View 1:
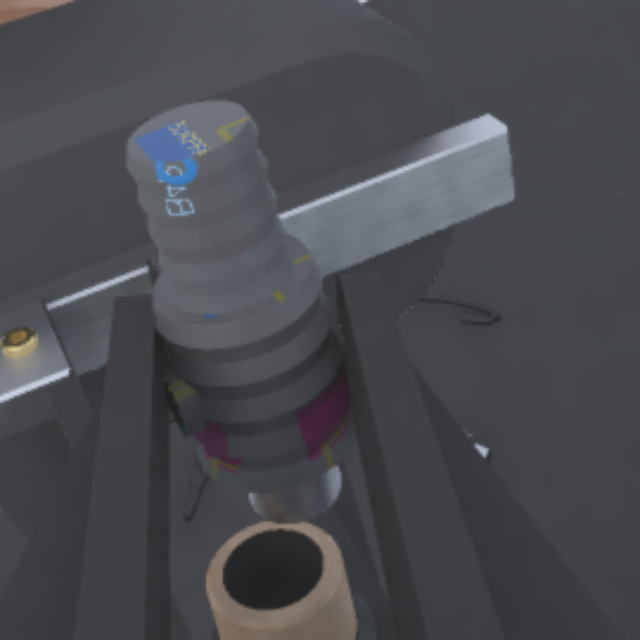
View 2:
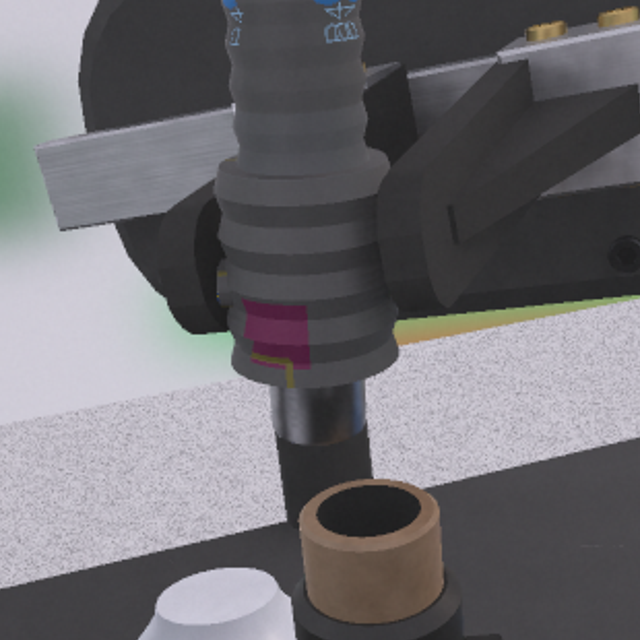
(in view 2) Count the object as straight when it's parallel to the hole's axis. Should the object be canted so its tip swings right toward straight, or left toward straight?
Right

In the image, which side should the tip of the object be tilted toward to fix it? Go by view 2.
Right

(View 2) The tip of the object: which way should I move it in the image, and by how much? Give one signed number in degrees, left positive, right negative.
-2°

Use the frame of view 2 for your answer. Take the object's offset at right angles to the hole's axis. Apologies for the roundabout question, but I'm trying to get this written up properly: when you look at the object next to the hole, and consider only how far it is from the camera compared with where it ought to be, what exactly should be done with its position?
Move it closer to the camera

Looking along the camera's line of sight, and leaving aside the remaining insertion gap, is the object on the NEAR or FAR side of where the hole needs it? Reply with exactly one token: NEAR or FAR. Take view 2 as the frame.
FAR

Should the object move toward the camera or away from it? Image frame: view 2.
toward

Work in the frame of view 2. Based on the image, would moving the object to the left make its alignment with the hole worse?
Yes

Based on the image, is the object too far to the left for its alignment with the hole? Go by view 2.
Yes
